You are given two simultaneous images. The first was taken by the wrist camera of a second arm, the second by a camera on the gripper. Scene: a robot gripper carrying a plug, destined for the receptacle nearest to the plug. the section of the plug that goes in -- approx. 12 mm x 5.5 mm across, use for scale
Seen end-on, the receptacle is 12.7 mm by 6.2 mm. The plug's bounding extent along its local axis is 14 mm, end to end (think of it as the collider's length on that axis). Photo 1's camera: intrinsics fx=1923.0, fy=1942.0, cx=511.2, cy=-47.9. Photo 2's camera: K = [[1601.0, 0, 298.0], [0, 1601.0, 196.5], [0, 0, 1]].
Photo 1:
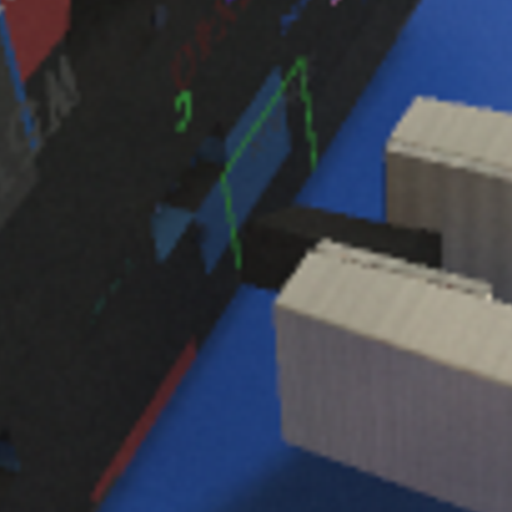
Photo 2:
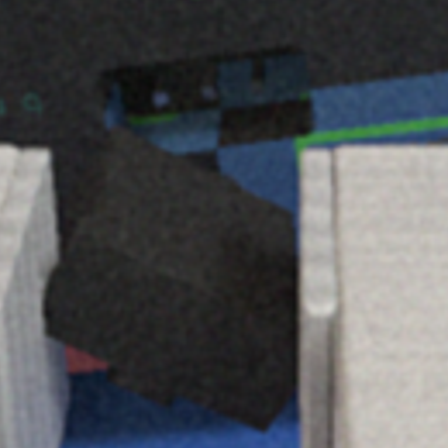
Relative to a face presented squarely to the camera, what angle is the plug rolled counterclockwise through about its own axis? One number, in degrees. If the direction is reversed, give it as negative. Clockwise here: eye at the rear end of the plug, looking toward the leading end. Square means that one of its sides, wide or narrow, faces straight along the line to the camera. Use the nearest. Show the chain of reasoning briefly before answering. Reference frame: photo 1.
Across its leading end, its midline runs from (263,272) to (273,211)
Square to the camera, that would run from (260,273) to (275,210)
So it's rolled about 13° counterclockwise
=> +13

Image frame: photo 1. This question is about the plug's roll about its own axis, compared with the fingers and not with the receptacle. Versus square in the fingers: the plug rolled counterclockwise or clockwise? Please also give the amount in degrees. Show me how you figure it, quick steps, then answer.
Across its leading end, its midline runs from (263,272) to (273,211)
Square in the fingers, that would run from (270,266) to (266,217)
So it's rolled about 30° clockwise
=> 30° clockwise

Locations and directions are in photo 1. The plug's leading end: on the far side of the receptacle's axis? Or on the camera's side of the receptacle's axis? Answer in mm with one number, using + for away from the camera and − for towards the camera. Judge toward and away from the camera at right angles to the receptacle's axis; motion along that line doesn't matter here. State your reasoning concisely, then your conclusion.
Photo 1: leading end at (268,241), receptacle at (190,190)
Photo 2: leading end at (183,204), receptacle at (207,103)
Let g be the gap along the axis, d the offset away from photo 1's camera, and s the offset downward in photo 1
s ≈ 2.4 mm
In photo 1 it looks 7.8 mm out along the axis: 0.91 g + 0.42 d = 7.8
In photo 2 it looks -0.5 mm across the axis (right is positive): 0.82 d - 0.57 s = -0.5
Solving: g = 8.1 mm, d = 1.1 mm
=> +1.1

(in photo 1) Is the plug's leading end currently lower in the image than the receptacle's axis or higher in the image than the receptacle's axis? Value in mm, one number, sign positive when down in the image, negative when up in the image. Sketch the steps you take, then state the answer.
Leading end at (268,241), receptacle at (190,190)
Gap along the axis ≈ 8.1 mm
Pushed straight in, it lands at (187,217)
Its miss has a component of 27.4 px down in the image
Scale that way ≈ 11.49 px/mm
Offset = 27.4 / 11.49 = 2.4 mm
=> +2.4

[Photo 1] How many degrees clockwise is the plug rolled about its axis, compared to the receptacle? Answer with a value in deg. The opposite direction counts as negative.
+39
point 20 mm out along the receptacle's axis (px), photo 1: (395,250)
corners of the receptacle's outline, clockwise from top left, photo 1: (220,116), (229,164), (160,265), (149,217)
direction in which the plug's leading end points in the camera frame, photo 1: [-0.95, -0.17, 0.26]
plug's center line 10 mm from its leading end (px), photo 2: (178,295)
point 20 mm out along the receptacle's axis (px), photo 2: (179,279)
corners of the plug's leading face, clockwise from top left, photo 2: (111,119), (298,212), (250,284), (67,196)
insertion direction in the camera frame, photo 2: [0.02, -0.49, 0.87]
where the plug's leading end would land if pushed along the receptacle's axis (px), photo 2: (194,139)

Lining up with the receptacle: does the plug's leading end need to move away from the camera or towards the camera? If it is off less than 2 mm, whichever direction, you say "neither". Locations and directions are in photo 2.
towards
